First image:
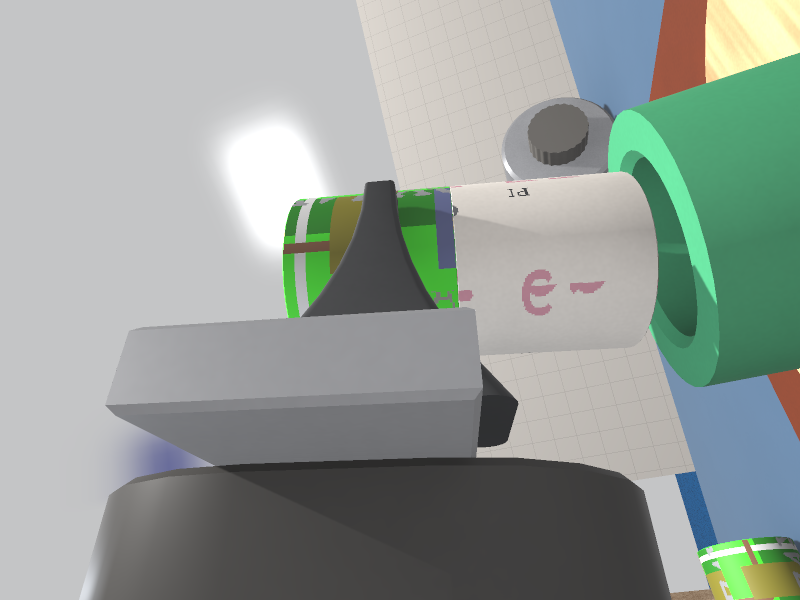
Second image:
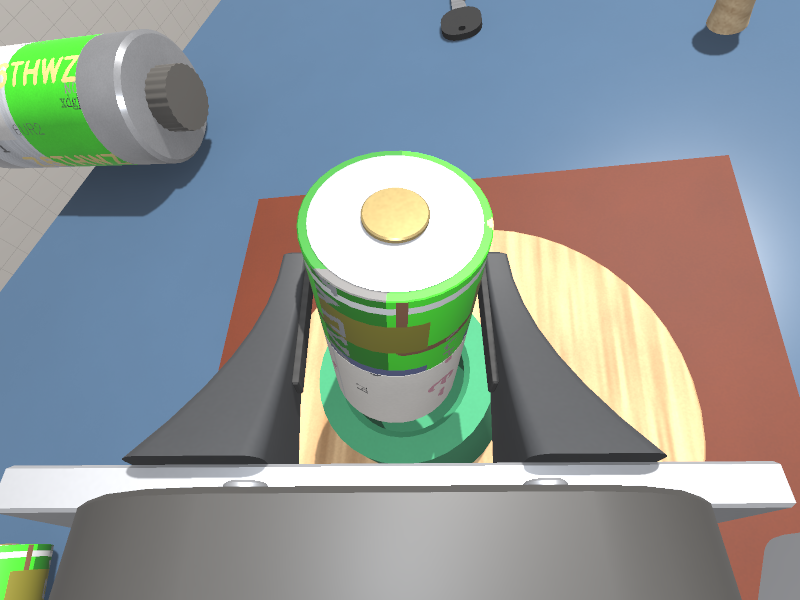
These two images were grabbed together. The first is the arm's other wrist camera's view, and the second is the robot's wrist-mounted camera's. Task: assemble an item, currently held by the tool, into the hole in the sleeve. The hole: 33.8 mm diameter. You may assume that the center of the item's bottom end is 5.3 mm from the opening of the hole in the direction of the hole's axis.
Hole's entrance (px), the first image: (652, 250)
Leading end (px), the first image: (621, 260)
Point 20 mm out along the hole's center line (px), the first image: (543, 278)
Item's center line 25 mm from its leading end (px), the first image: (488, 269)
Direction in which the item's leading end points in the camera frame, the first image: [0.99, -0.06, -0.09]
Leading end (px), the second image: (395, 364)
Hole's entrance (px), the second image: (404, 370)
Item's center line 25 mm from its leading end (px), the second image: (395, 320)
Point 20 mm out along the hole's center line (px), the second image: (386, 346)
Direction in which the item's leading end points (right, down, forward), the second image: [-0.01, 0.52, 0.86]
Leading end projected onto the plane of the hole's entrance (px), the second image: (400, 370)
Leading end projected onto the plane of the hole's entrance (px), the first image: (651, 252)
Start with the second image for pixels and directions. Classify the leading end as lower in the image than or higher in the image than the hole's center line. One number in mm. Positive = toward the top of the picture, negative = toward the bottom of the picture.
0.1
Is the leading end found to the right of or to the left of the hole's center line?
Left
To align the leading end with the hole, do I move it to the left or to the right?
Right
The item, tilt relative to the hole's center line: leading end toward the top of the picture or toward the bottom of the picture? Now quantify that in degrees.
5° down
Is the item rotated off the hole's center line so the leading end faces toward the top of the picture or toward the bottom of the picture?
Down
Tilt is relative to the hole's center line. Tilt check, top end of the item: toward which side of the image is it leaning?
Right
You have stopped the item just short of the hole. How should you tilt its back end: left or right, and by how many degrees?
Left, 13°
